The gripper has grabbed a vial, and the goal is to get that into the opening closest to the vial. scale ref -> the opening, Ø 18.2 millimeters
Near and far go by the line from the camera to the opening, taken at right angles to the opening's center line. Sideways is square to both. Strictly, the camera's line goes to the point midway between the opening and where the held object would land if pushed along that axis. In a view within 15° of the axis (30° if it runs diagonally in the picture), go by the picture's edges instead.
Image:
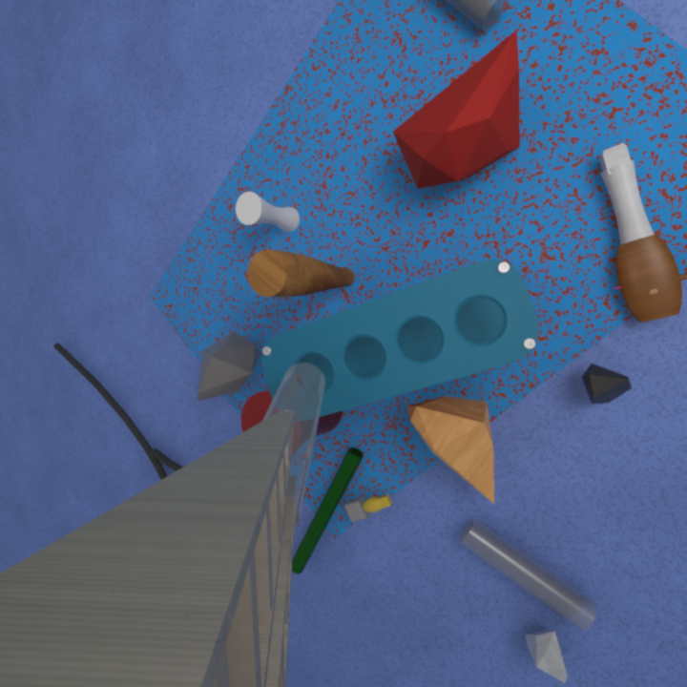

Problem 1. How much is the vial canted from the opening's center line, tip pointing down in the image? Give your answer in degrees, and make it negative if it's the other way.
-17

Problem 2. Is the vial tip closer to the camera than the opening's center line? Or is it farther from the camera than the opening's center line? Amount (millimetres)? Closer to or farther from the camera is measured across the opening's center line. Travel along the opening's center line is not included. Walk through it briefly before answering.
Tip at (304, 381), opening at (312, 373)
Gap along the axis ≈ 13.1 mm
Pushed straight in, it lands at (315, 376)
Its miss has a component of 2.1 px closer to the camera
Scale that way ≈ 2.04 px/mm
Offset = 2.1 / 2.04 = 1.0 mm
Answer: Closer, 1.0 mm

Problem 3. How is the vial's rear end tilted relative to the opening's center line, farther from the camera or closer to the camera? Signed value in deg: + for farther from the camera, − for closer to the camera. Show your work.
Tip at (304, 381)
20 mm back along its center line: (298, 401)
If it were straight, that would be at (283, 390)
The difference has a component of 7.8 px closer to the camera
At about 2.41 px/mm, that's 7.8 / 2.41 = 3.2 mm
Its rear end leans asin(3.2 / 20) = 9° that way, so its tip points farther from the camera
Answer: -9
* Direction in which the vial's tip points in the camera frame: [0.03, -0.28, 0.96]
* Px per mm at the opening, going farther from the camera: 2.0
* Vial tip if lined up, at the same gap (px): (301, 378)
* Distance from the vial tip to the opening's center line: 2.0 mm
